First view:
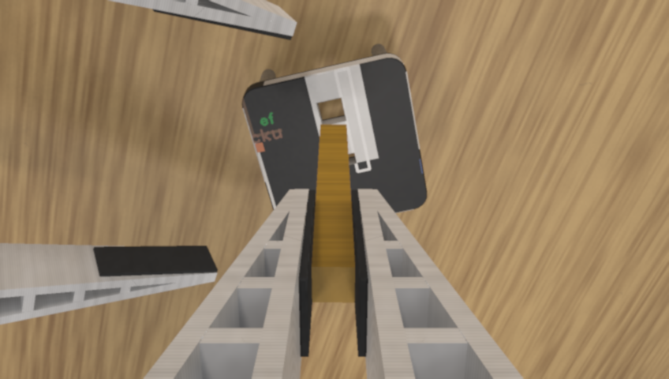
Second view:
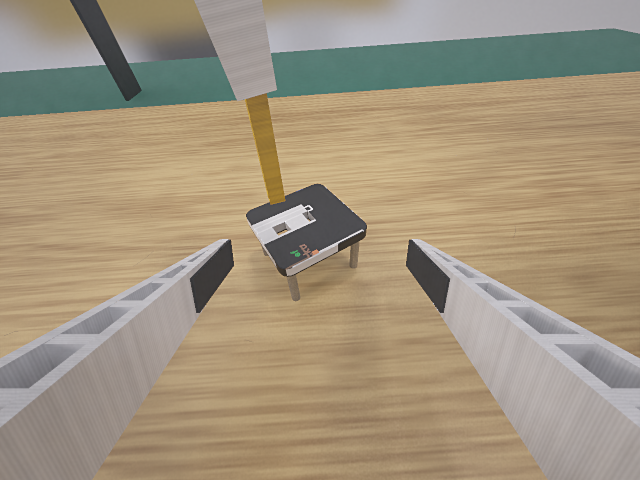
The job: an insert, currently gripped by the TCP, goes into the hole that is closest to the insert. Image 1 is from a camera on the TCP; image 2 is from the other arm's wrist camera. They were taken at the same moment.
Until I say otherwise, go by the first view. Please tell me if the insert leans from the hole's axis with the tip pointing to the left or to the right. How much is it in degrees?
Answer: 1 degree right
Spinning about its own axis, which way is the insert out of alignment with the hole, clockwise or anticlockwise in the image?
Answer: It's out clockwise.
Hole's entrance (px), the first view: (331, 112)
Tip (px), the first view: (333, 136)
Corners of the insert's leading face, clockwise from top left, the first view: (320, 124), (346, 124), (346, 148), (320, 148)
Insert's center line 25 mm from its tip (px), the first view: (333, 173)
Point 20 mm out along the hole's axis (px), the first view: (333, 135)
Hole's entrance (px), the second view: (281, 228)
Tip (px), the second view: (276, 198)
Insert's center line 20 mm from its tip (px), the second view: (268, 160)
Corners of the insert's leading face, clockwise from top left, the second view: (267, 195), (281, 192), (285, 201), (270, 204)
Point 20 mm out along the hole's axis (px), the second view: (275, 198)
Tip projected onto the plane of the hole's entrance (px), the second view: (282, 227)
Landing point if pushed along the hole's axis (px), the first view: (332, 114)
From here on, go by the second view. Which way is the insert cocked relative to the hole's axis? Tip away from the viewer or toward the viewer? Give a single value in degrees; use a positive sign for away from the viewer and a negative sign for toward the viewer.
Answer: 1
